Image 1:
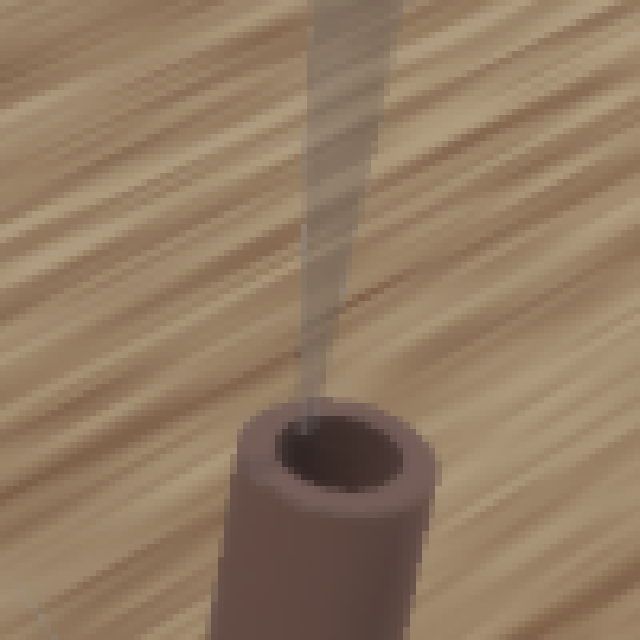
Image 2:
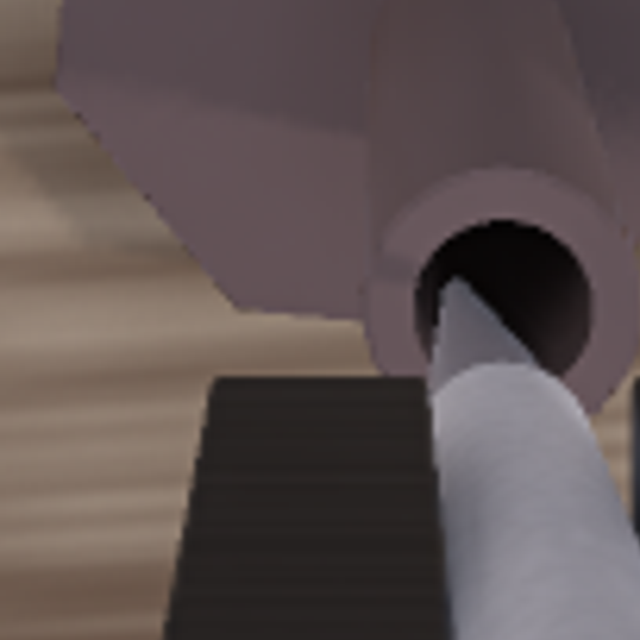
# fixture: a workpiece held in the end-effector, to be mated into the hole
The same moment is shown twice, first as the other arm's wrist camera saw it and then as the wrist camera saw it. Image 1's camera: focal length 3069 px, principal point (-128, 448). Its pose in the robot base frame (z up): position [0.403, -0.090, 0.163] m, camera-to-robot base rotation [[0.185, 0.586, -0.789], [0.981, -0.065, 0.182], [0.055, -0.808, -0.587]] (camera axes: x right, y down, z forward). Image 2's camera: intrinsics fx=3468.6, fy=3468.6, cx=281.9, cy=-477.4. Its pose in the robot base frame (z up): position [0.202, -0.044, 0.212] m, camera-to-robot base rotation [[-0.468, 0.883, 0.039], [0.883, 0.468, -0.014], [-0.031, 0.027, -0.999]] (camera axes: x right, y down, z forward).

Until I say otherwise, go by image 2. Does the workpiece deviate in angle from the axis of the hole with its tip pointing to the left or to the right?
left

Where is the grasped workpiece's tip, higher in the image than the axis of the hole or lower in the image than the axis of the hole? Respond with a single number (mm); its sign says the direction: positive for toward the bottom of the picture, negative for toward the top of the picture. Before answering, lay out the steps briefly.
Tip at (456, 293), hole at (503, 309)
Gap along the axis ≈ 2.1 mm
Pushed straight in, it lands at (455, 283)
Its miss has a component of 26.3 px toward the top of the picture
Scale that way ≈ 19.75 px/mm
Offset = 26.3 / 19.75 = 1.3 mm
Answer: -1.3

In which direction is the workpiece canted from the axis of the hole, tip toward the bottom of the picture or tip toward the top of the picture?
down

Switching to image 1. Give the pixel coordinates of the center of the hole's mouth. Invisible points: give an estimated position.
(338, 452)

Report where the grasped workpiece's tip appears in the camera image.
(305, 431)

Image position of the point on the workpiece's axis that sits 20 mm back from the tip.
(336, 173)

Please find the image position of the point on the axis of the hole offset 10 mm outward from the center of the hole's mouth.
(359, 334)

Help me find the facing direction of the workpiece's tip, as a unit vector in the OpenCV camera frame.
[-0.03, 0.85, 0.52]

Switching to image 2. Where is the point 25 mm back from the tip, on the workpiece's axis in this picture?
(486, 393)

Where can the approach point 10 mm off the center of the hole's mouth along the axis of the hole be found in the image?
(510, 363)

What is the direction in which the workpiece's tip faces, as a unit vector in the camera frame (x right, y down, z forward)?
[0.00, 0.05, 1.00]

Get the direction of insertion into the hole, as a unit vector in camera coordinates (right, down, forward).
[0.03, -0.03, 1.00]

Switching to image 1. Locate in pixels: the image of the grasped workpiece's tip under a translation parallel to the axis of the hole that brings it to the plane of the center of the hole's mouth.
(301, 454)

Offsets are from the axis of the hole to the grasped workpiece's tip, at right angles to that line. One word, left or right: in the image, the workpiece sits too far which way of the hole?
left
